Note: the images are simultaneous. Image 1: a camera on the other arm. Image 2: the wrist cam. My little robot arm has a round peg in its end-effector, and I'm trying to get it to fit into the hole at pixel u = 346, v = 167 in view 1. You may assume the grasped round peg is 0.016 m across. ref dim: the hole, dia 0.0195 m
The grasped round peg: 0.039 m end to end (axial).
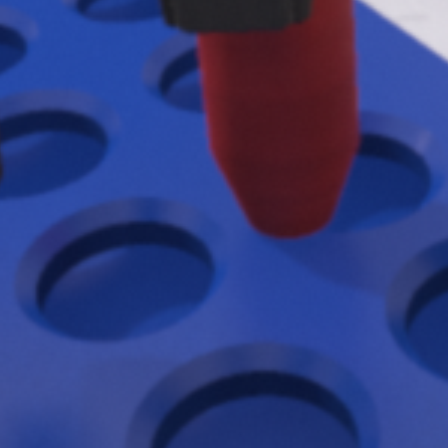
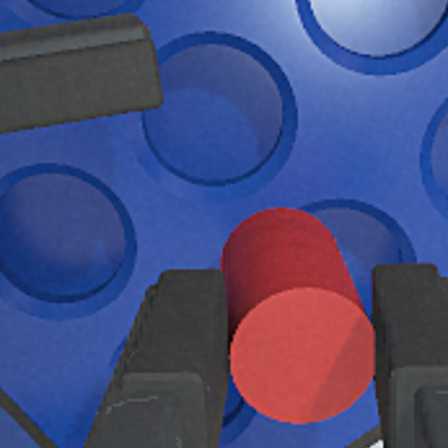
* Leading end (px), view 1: (290, 213)
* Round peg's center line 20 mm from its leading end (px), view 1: (277, 52)
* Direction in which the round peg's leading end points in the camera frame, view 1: [0.07, 0.86, 0.51]
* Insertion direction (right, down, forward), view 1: [0.09, 0.82, 0.57]
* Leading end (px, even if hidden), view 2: (274, 242)
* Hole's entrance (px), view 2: (337, 277)
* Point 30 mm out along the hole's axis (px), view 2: (354, 363)
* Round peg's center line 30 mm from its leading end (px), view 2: (295, 325)
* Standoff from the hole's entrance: 0 mm
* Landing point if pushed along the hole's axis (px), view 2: (274, 241)
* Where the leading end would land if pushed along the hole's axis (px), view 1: (290, 216)
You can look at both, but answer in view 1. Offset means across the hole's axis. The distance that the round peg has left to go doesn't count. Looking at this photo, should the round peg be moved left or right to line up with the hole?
It should be moved right.
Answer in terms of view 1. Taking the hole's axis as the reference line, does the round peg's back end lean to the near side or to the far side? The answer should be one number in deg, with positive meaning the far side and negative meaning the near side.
4
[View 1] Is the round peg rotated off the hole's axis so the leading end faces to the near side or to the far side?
Near side
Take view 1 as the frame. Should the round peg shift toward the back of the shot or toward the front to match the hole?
Toward the back
